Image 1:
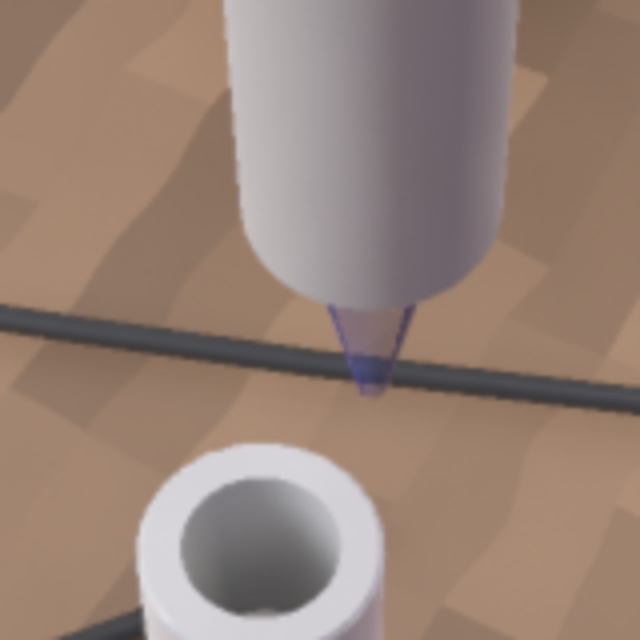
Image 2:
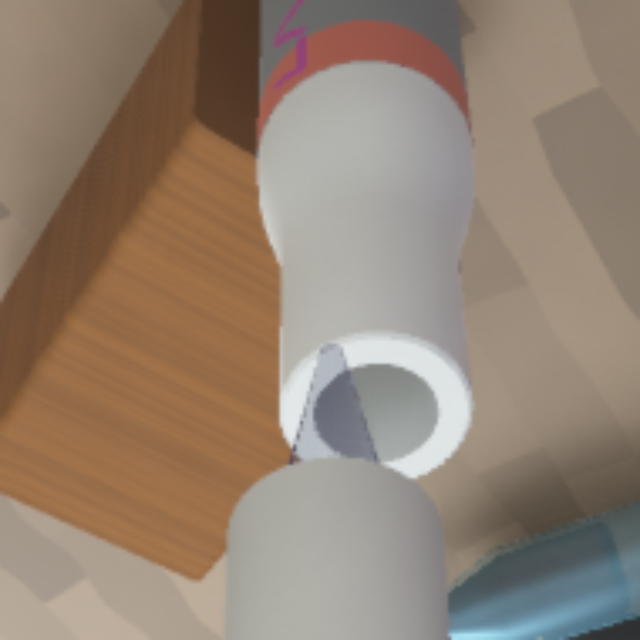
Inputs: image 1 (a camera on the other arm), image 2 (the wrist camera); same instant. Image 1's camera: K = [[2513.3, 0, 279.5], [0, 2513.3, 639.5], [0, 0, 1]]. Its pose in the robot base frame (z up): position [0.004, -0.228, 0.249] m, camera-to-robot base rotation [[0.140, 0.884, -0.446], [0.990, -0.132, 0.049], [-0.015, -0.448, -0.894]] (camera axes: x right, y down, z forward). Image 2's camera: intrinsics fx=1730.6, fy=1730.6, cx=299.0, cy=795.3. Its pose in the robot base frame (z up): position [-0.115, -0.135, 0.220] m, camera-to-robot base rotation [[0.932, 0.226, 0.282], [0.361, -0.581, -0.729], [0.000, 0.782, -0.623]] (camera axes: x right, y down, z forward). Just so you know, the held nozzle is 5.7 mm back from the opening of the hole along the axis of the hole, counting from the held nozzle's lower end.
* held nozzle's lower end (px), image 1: [372, 386]
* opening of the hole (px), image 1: [260, 546]
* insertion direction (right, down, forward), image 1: [0.02, 0.45, 0.89]
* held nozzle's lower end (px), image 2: [331, 353]
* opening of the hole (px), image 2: [376, 414]
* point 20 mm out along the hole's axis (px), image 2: [383, 581]
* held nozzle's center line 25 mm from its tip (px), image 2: [335, 585]
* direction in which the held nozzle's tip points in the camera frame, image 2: [0.00, -0.80, 0.61]
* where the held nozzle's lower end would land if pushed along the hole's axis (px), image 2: [330, 308]
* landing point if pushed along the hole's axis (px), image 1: [371, 432]
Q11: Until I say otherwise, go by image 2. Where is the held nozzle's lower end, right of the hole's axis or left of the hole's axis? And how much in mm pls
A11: left, 3.4 mm
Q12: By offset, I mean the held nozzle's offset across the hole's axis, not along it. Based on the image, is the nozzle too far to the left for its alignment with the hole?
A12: Yes
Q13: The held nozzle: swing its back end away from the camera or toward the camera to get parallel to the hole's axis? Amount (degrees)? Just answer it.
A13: toward, 1°
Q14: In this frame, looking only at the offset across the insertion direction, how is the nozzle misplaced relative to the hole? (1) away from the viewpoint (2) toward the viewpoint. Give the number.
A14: 2
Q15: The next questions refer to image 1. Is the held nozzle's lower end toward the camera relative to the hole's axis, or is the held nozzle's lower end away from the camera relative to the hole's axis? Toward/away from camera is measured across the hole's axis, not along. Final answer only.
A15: away
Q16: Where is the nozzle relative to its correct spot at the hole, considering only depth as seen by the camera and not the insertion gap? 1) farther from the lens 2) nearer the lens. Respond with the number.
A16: 1
